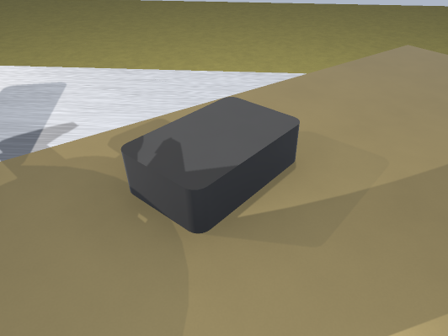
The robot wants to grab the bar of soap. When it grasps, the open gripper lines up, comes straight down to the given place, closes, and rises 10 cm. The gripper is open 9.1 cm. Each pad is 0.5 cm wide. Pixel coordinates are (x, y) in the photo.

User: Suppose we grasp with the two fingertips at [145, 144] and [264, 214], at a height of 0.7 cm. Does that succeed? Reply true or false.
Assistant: true
